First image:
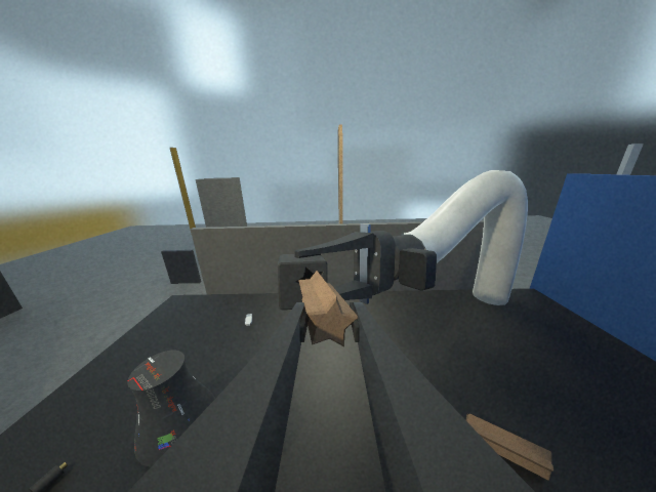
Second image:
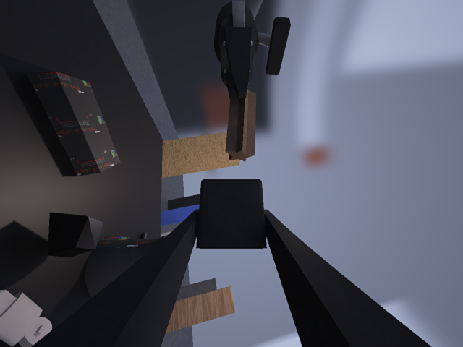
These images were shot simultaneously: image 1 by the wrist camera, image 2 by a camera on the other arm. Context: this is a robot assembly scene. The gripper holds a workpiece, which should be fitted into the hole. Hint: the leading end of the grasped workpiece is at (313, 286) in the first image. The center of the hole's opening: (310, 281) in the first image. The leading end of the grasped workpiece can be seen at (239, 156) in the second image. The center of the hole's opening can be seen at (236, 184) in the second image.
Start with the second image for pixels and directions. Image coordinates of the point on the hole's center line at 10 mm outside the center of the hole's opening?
(236, 174)
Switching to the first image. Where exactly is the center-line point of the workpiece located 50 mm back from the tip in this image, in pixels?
(323, 305)
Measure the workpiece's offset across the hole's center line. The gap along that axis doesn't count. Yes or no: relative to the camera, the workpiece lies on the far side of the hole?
No
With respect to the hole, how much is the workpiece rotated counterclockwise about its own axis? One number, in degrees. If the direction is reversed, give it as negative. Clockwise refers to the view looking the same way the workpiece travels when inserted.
-28
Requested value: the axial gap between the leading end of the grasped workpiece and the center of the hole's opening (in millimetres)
28 mm
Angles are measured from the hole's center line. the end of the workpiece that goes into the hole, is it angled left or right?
left
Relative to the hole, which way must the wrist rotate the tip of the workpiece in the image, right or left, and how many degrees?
Right, 2 degrees
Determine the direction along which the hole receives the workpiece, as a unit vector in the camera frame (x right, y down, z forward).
[-0.18, -0.13, 0.98]
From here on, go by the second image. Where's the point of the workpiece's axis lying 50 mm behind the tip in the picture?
(241, 114)
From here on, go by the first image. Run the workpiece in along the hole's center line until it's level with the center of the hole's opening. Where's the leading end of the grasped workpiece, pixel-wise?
(310, 278)
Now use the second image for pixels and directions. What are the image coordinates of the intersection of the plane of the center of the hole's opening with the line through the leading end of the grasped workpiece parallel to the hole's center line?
(239, 184)
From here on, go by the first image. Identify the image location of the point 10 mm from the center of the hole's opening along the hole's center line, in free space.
(311, 284)
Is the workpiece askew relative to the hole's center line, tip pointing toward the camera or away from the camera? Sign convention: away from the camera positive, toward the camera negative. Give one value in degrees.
+4
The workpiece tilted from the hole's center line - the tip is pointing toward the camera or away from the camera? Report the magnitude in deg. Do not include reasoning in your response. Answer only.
away, 4 degrees
